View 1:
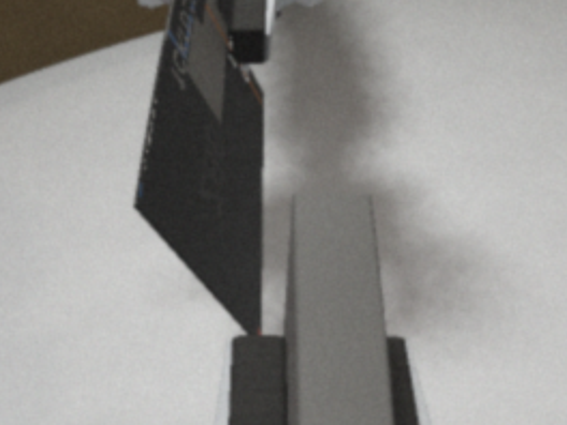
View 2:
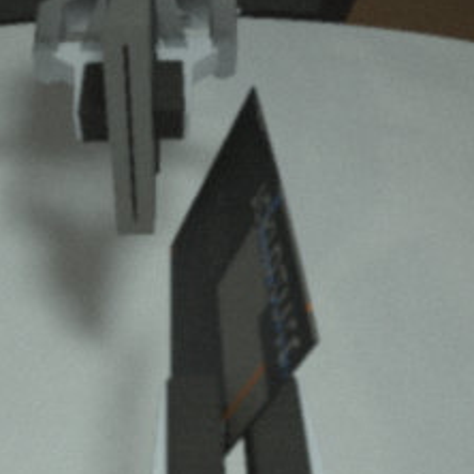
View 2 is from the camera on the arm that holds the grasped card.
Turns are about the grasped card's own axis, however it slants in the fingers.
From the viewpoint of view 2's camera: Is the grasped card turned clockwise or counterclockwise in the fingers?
clockwise

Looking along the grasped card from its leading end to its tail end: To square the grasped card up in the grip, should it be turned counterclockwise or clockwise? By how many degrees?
clockwise, 22°

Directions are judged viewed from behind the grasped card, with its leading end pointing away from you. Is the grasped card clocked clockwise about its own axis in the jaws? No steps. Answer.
yes
